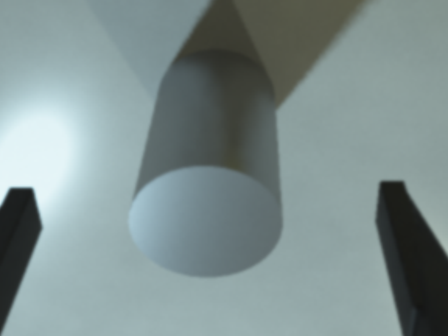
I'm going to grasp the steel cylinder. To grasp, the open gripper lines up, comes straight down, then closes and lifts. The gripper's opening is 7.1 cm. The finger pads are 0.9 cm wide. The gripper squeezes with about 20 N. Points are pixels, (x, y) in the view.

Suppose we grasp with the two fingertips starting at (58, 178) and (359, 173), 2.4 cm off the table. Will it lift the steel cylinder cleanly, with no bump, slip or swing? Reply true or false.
true
